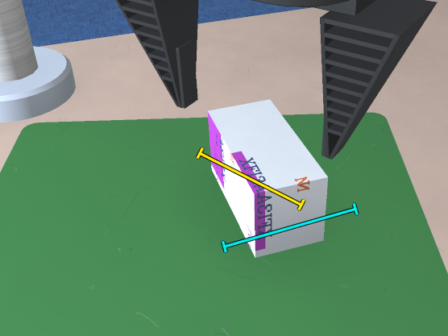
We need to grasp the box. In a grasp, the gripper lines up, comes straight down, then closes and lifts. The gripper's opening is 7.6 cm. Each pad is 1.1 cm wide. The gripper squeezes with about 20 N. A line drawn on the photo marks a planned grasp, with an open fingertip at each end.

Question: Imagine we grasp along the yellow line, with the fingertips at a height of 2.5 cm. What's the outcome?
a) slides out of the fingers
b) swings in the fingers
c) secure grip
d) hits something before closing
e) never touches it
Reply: d
